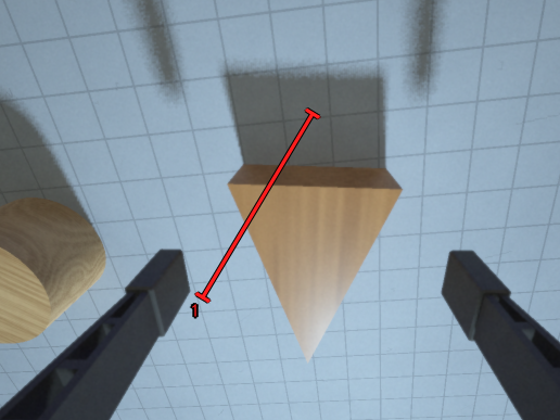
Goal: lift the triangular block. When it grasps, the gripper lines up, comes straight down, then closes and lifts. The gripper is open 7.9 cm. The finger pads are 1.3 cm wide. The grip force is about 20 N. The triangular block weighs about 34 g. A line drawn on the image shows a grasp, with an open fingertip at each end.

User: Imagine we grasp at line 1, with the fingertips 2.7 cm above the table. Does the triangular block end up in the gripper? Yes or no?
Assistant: No
